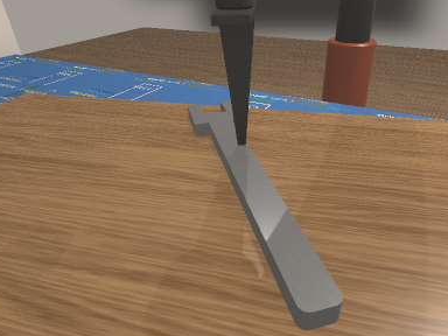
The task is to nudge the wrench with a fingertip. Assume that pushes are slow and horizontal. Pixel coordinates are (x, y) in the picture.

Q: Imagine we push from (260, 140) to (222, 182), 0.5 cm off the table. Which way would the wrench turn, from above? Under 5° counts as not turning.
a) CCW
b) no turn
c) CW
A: b
